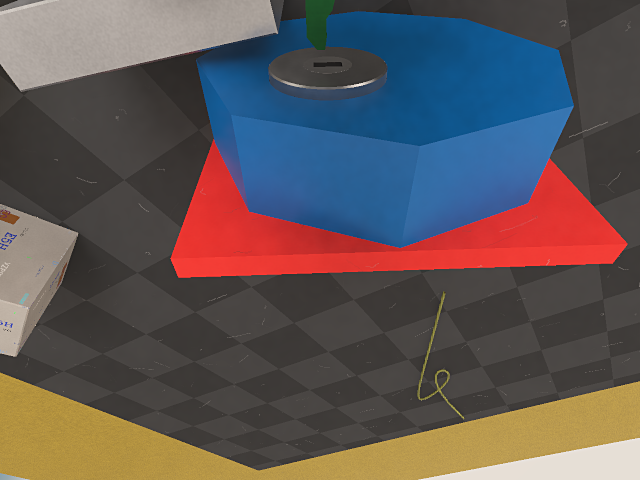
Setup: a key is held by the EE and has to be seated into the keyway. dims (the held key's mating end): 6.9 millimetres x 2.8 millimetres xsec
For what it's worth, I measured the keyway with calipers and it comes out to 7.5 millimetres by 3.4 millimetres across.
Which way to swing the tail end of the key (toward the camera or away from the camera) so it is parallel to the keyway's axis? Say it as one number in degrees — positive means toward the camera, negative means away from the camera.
-11
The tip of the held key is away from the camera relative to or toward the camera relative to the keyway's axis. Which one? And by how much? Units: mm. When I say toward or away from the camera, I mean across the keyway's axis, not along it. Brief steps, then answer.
Tip at [320, 46], keyway at [327, 64]
Gap along the axis ≈ 4.9 mm
Pushed straight in, it lands at [321, 67]
Its miss has a component of 2.8 px toward the camera
Scale that way ≈ 1.32 px/mm
Offset = 2.8 / 1.32 = 2.1 mm
Final answer: toward, 2.1 mm
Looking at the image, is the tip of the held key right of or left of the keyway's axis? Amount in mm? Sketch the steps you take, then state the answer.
Tip at [320, 46], keyway at [327, 64]
Gap along the axis ≈ 4.9 mm
Pushed straight in, it lands at [321, 67]
Its miss has a component of 6.5 px left
Scale that way ≈ 3.82 px/mm
Offset = 6.5 / 3.82 = 1.7 mm
Final answer: left, 1.7 mm
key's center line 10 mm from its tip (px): [320, 3]
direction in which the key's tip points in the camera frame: [0.01, 0.58, 0.82]
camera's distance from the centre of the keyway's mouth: 10.8 cm
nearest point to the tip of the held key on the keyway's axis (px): [327, 44]
